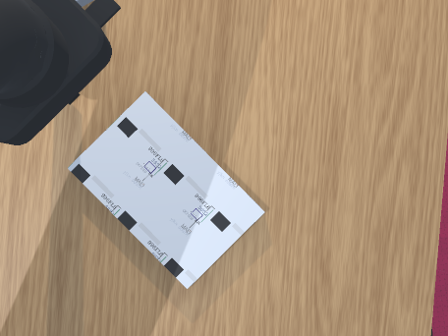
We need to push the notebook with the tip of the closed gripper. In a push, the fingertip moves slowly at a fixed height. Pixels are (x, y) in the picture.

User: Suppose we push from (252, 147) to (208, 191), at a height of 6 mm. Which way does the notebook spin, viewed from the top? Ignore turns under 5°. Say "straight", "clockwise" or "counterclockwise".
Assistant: clockwise
